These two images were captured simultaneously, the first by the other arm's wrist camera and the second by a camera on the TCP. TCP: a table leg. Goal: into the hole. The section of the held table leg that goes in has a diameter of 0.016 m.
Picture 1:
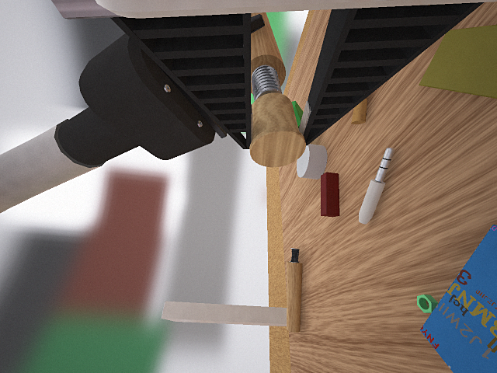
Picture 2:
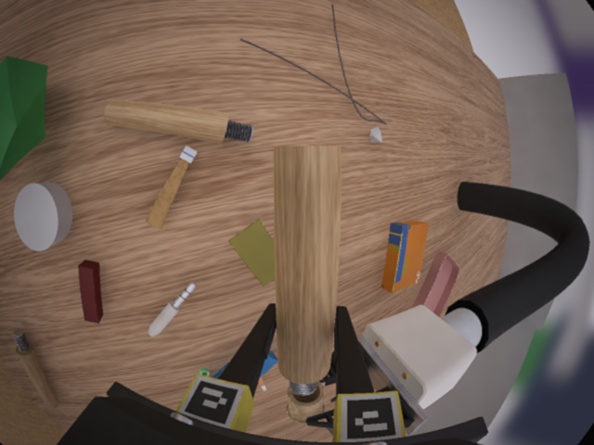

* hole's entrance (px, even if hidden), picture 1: (271, 111)
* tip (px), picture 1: (269, 102)
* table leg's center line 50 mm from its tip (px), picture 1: (259, 52)
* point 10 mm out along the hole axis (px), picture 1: (268, 98)
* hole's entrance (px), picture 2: (306, 391)
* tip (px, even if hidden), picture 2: (303, 384)
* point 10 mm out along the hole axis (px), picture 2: (306, 383)
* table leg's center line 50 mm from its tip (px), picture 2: (305, 326)
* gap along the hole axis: 9.2 mm
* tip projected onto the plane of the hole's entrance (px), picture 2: (303, 392)
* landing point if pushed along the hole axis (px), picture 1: (271, 114)

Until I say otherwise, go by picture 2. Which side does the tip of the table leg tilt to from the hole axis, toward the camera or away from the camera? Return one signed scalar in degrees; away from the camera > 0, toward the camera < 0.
+1

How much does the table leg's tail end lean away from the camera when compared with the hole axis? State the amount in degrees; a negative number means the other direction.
-1

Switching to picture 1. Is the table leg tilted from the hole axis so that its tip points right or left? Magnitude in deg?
right, 1°
